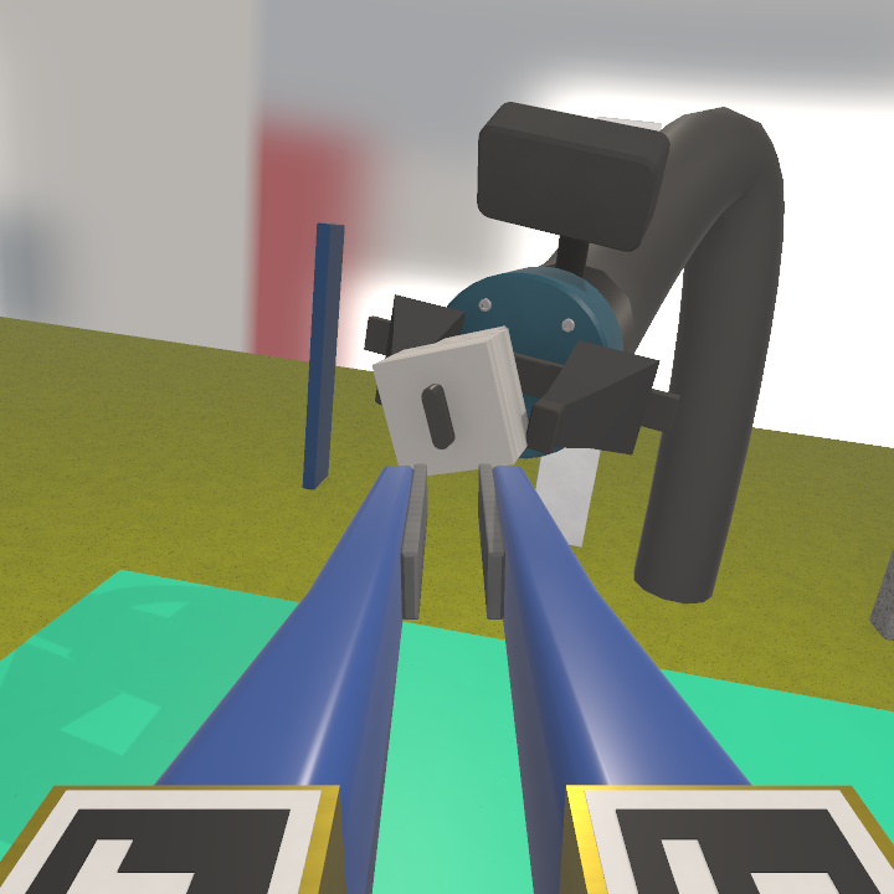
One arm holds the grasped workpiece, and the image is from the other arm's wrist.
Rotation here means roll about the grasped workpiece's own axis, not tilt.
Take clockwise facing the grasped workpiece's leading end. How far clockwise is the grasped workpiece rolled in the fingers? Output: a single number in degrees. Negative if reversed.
-25

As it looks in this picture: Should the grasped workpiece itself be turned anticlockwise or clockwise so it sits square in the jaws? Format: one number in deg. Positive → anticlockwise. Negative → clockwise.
-25
